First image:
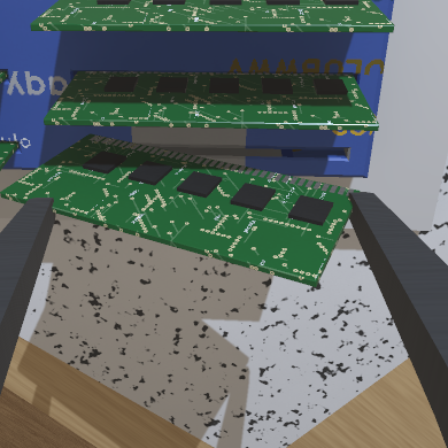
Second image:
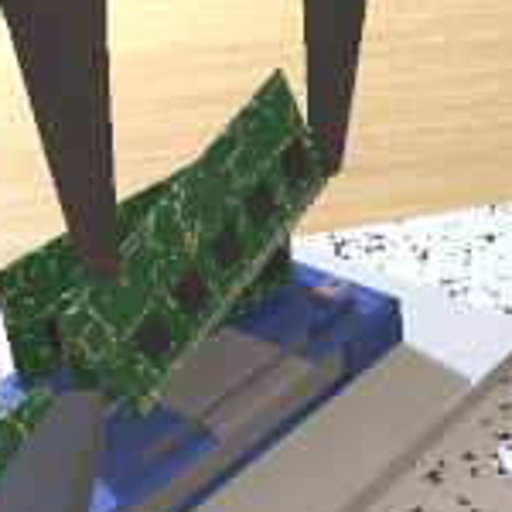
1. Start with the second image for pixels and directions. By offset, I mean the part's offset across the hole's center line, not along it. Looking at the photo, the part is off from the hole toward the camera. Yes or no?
No
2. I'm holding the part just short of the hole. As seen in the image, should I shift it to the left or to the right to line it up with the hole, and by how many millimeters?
To the right, 4.0 mm
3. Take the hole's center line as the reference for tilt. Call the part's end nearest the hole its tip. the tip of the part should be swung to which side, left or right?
left
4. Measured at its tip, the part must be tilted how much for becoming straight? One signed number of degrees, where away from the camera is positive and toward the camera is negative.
-16.3°
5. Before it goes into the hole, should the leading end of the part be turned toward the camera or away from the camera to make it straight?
toward
